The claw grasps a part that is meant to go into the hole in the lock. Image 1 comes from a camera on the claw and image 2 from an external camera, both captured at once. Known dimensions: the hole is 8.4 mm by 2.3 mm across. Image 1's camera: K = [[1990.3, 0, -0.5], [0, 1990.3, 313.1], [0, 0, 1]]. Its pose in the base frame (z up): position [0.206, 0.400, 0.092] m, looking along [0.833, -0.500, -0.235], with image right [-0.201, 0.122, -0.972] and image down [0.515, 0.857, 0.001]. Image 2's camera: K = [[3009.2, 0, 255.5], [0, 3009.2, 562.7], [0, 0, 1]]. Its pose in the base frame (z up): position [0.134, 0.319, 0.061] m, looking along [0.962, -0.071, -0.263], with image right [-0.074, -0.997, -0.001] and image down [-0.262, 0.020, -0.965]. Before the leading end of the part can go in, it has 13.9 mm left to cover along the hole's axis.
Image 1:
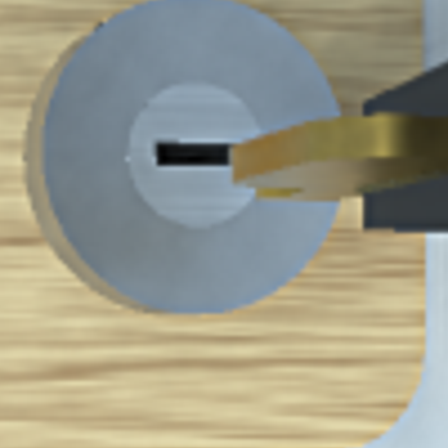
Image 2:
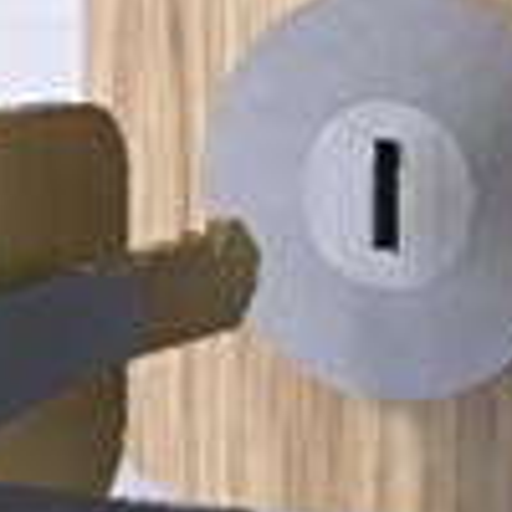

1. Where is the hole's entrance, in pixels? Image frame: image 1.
[196, 154]

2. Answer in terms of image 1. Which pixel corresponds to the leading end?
[285, 192]

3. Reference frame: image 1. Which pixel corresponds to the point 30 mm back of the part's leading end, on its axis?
[418, 162]

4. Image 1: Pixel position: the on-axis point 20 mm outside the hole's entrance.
[272, 132]

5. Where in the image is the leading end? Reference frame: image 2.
[248, 266]

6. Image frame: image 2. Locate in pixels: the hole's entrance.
[386, 195]

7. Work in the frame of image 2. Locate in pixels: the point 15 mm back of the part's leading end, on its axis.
[150, 291]

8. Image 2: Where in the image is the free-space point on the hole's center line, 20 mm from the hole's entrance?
[271, 233]

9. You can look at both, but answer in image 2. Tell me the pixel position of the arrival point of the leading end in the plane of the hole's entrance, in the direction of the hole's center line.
[328, 238]

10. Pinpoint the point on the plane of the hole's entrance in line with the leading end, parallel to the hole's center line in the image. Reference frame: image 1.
[231, 203]

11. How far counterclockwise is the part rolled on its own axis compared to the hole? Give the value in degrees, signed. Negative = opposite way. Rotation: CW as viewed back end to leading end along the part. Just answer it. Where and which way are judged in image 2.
-1

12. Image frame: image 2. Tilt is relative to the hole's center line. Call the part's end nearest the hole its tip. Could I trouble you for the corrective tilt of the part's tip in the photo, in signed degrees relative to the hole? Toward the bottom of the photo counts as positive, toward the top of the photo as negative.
-2°

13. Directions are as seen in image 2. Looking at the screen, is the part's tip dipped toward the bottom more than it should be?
Yes

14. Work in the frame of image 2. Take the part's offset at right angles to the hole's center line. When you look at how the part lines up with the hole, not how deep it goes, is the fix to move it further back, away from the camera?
No

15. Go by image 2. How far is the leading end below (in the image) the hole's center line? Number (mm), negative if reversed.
+2

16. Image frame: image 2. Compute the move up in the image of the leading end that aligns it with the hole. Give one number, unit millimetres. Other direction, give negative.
+2

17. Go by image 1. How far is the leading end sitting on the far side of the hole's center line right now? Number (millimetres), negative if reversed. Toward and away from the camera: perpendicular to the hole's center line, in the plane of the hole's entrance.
+2
